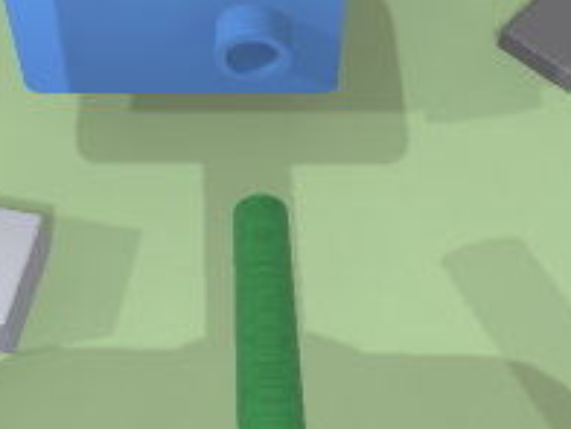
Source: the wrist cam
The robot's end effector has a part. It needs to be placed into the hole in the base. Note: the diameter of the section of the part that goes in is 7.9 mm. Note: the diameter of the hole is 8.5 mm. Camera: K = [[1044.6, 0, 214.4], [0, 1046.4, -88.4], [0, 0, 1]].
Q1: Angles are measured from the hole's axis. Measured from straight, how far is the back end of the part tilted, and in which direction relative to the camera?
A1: 16°, toward the camera

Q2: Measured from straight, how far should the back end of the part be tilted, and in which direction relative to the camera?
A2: 16°, away from the camera

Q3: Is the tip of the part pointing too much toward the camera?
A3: No

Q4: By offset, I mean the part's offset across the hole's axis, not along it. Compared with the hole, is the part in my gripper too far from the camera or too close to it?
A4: It's too far from the camera.

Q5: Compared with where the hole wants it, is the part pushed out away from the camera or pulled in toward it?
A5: Pushed out

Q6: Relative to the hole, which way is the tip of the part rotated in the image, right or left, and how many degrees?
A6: Left, 2 degrees

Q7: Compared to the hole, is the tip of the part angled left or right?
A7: Left.

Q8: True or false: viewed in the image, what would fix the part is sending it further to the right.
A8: False

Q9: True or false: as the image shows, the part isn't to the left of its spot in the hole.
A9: True

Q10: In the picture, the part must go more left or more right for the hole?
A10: More left
